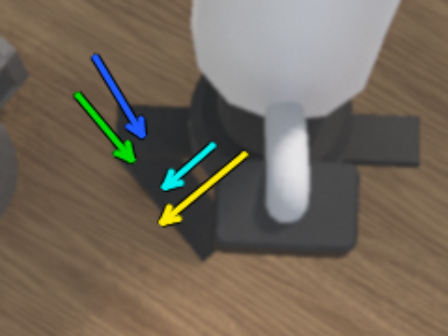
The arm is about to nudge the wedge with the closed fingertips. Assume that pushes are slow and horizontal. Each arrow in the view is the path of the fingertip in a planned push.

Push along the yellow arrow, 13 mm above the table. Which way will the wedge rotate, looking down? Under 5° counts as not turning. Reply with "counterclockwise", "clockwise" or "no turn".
clockwise
